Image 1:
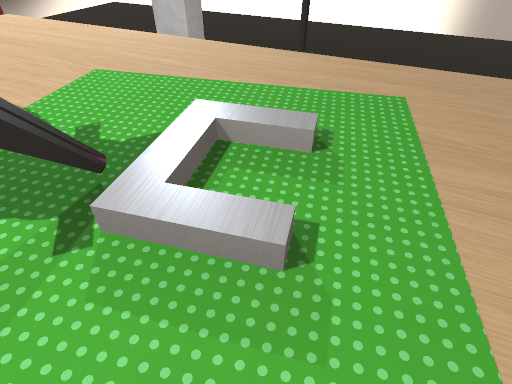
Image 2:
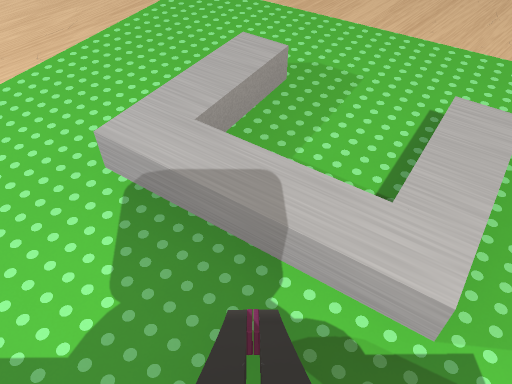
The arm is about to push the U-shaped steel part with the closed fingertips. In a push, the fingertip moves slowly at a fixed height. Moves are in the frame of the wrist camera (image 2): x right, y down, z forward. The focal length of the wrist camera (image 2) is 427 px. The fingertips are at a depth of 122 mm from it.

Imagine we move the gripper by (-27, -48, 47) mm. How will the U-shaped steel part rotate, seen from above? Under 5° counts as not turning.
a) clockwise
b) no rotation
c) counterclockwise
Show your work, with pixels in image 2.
The push goes from (252, 319) to (186, 161).
In image 2, it goes mostly up.
The center of mass is at (298, 157).
The push's line passes left of the center of mass.
Pushing up, left of the center of mass, turns it clockwise.
Answer: a

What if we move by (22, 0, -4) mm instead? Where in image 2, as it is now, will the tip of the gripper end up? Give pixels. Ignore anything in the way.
(333, 323)
